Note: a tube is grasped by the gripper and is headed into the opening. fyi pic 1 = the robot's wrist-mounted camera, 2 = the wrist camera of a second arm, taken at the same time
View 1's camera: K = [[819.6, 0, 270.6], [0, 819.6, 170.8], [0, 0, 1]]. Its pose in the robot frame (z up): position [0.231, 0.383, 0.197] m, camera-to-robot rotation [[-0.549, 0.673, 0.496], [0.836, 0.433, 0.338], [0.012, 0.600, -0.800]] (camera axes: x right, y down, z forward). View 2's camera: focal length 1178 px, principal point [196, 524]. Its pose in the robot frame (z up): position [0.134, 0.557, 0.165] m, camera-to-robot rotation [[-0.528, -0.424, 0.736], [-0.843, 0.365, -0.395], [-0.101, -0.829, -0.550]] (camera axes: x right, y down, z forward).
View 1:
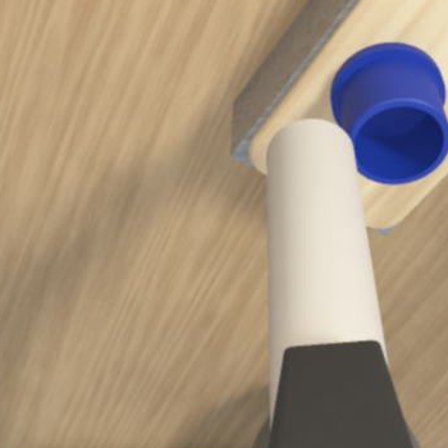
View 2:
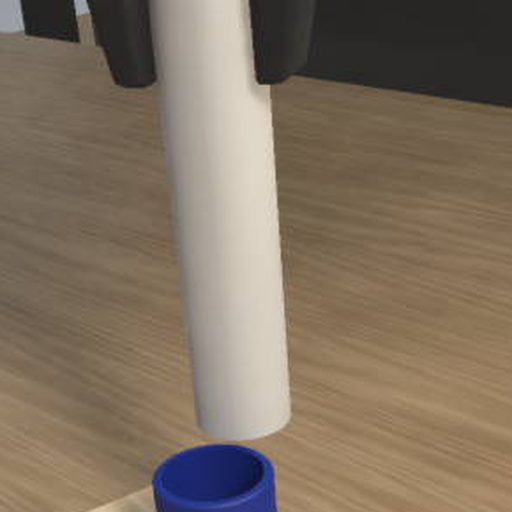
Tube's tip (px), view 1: [310, 155]
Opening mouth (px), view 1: [398, 144]
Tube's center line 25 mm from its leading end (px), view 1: [316, 231]
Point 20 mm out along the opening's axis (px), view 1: [412, 202]
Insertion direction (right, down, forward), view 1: [-0.01, -0.60, 0.80]
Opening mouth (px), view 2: [212, 473]
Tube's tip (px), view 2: [243, 416]
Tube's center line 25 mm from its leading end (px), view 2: [232, 300]
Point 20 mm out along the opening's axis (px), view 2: [202, 378]
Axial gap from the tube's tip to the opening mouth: 1.6 mm
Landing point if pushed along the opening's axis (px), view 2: [244, 423]
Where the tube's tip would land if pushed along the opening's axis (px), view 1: [309, 151]
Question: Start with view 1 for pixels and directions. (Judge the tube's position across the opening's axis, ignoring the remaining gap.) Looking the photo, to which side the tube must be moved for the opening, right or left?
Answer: Right
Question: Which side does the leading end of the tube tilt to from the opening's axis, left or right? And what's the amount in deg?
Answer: 0°
